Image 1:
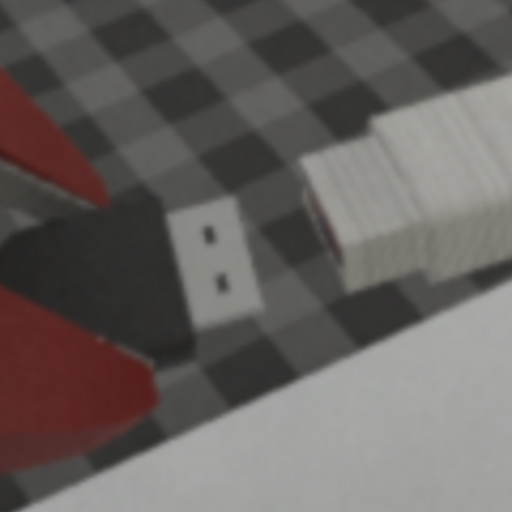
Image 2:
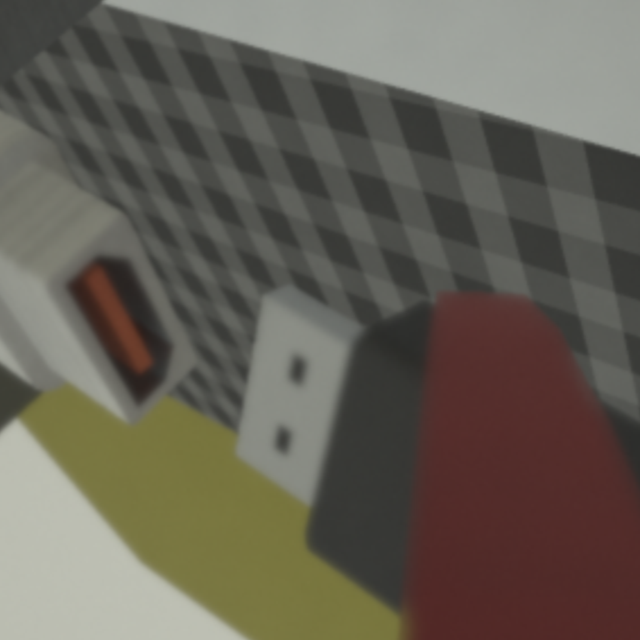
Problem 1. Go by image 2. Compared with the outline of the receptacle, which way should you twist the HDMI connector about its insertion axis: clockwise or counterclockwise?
Twist it counterclockwise.
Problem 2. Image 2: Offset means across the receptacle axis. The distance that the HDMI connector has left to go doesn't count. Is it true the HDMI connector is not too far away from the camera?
No
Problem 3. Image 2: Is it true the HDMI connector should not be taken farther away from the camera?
Yes
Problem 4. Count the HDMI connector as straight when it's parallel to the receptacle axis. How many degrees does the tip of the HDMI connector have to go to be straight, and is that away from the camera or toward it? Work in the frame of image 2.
4°, away from the camera
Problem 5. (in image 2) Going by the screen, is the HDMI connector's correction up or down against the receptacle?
The correction is down on the screen.
